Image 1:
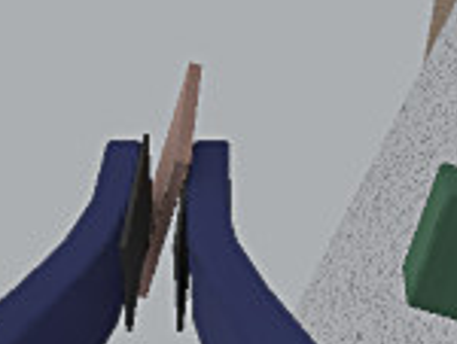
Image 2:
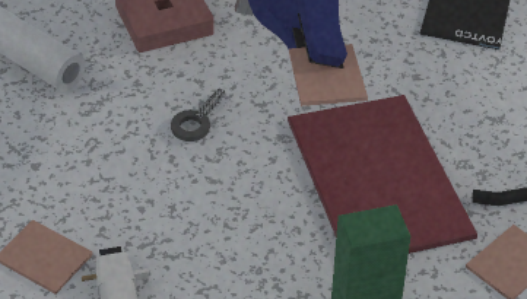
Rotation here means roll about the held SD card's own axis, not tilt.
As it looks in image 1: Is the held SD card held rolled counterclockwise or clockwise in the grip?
clockwise
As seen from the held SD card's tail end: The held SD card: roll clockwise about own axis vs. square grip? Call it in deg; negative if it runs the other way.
18
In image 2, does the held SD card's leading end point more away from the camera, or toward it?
toward
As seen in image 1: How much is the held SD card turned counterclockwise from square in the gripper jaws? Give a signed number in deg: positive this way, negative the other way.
-18
